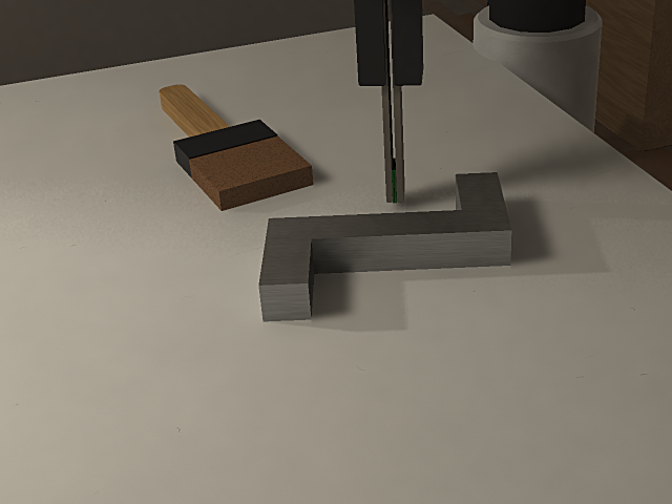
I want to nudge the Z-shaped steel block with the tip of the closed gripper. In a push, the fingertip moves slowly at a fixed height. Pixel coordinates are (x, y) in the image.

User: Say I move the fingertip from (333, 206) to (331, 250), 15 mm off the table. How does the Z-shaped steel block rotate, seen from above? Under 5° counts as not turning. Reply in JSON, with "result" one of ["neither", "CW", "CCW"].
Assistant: {"result": "CCW"}

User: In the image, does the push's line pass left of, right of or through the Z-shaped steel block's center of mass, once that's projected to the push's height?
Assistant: Left of it

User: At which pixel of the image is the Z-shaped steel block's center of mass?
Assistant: (388, 241)

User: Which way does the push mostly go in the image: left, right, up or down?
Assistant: down
